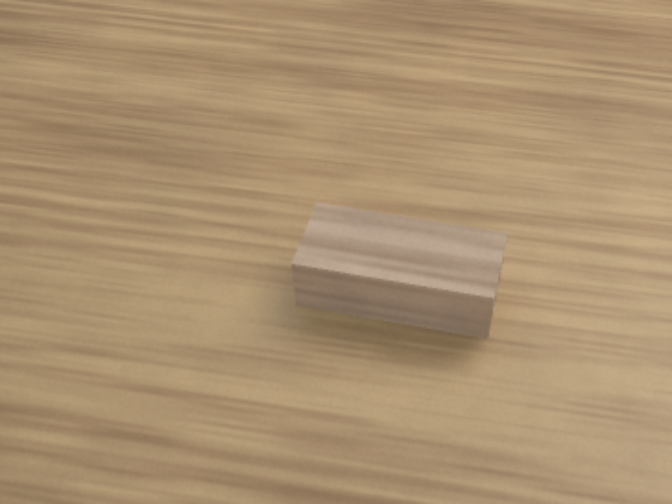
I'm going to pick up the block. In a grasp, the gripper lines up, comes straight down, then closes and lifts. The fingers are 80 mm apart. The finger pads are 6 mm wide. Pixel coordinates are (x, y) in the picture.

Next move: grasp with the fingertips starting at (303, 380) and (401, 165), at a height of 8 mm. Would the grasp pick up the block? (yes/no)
yes
